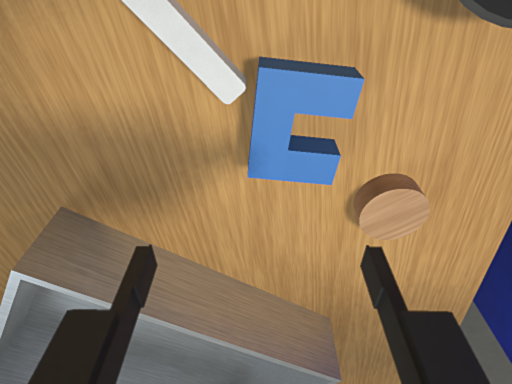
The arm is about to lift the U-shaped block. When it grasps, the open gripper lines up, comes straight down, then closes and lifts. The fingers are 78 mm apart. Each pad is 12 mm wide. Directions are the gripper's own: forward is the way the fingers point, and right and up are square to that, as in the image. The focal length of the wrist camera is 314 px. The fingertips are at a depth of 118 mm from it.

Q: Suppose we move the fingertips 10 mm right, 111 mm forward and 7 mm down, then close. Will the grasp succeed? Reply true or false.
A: true

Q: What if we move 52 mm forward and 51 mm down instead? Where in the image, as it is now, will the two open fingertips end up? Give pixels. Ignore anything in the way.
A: [194, 245] and [323, 245]

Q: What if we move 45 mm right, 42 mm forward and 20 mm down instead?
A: [269, 219] and [419, 219]

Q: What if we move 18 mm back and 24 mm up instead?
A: [122, 247] and [396, 247]

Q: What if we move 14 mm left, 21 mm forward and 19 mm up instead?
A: [124, 181] and [323, 182]

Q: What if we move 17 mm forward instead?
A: [165, 224] and [352, 224]

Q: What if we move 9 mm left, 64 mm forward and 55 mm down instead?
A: [183, 236] and [304, 236]
